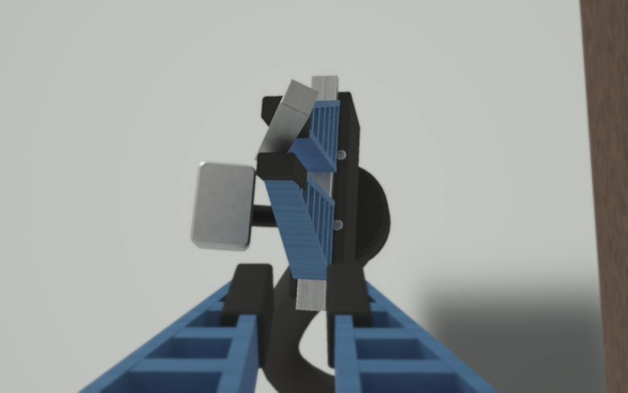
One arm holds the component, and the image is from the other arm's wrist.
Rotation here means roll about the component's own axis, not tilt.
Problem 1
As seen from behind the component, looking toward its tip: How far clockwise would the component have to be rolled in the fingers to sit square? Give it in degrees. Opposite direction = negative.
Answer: +18
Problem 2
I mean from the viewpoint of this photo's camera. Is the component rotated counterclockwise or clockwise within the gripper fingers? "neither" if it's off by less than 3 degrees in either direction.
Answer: clockwise
